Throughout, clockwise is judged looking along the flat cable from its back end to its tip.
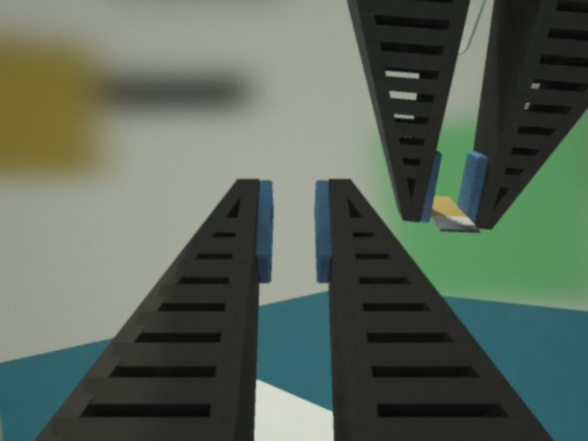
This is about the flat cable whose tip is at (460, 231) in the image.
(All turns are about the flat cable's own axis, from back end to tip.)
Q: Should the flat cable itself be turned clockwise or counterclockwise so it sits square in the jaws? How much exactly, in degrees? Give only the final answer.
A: counterclockwise, 3.6°
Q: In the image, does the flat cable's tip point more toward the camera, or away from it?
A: toward
